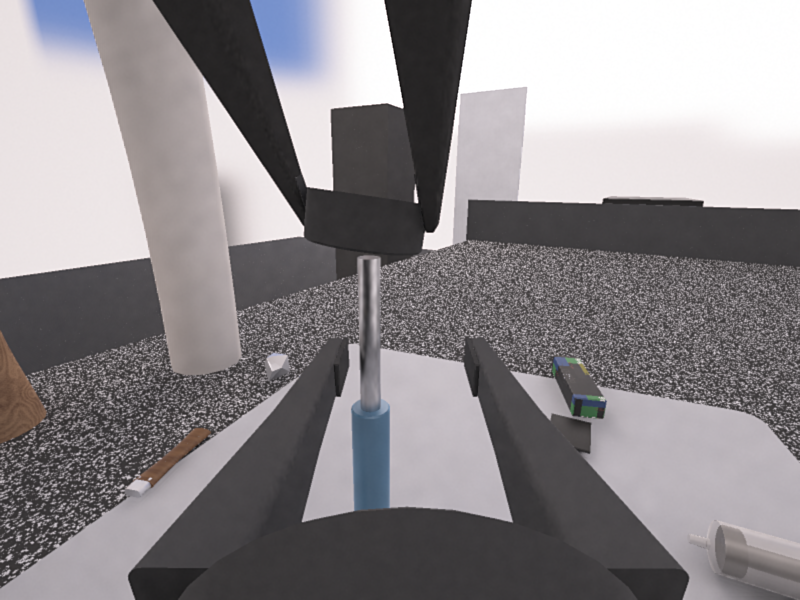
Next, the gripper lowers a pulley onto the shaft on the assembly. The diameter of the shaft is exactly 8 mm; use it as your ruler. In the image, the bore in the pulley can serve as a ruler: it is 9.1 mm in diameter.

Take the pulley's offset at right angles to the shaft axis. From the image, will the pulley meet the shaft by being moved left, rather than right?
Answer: No
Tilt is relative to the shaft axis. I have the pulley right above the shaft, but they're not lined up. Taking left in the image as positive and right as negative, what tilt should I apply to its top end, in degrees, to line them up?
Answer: 8°
